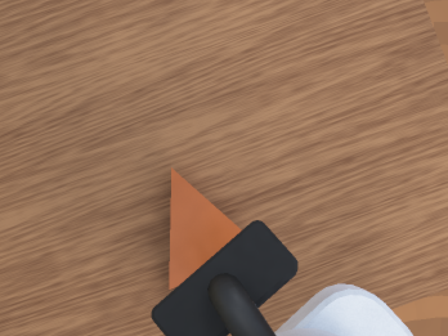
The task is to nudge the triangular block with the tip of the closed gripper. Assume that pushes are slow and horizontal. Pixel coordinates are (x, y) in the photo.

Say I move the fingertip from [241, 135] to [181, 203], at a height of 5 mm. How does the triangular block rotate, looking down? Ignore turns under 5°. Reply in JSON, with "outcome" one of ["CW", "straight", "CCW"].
{"outcome": "CCW"}
